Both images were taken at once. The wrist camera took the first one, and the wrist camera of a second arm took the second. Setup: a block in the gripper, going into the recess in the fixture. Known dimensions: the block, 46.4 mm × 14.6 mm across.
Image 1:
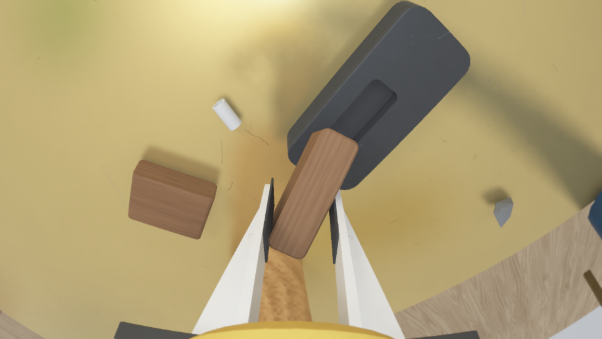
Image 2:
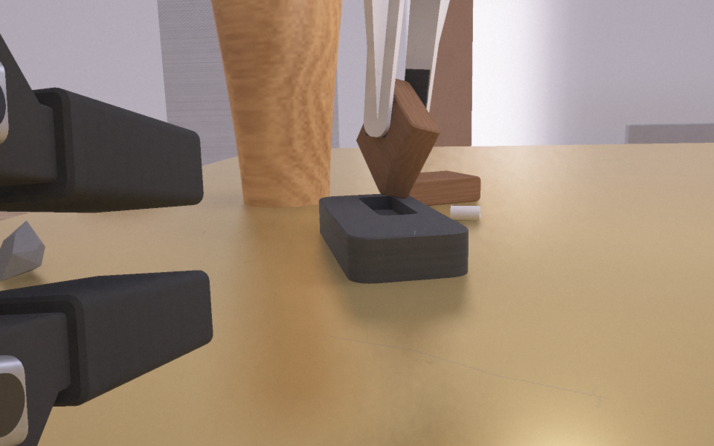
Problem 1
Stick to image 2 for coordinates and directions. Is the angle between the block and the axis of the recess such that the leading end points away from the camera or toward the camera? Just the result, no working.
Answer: away

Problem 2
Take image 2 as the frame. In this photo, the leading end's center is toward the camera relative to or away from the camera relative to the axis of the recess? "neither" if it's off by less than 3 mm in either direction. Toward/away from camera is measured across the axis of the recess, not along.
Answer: away

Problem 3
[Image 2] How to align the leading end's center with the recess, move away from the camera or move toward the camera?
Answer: toward

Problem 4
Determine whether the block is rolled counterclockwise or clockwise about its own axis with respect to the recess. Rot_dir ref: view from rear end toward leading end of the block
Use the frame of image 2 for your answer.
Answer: counterclockwise

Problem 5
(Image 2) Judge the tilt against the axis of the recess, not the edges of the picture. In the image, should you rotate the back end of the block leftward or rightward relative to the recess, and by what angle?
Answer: Leftward, 23°

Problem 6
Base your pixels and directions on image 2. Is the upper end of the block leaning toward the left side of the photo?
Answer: No

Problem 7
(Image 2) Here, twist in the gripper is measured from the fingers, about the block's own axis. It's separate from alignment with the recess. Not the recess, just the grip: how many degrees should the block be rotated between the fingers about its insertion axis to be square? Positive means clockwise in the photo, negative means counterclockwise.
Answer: -25°
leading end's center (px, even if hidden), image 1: (305, 183)
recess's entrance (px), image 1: (352, 125)
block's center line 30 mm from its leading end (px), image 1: (311, 193)
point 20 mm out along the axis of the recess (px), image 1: (362, 150)
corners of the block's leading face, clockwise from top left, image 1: (314, 131), (340, 144), (296, 233), (271, 221)
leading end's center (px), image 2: (380, 168)
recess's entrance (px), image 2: (385, 205)
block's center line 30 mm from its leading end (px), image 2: (405, 112)
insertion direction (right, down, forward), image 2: [0.03, 0.98, 0.19]
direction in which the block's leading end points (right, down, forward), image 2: [-0.36, 0.77, 0.53]
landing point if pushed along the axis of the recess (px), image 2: (380, 194)
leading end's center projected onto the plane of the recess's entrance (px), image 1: (303, 167)
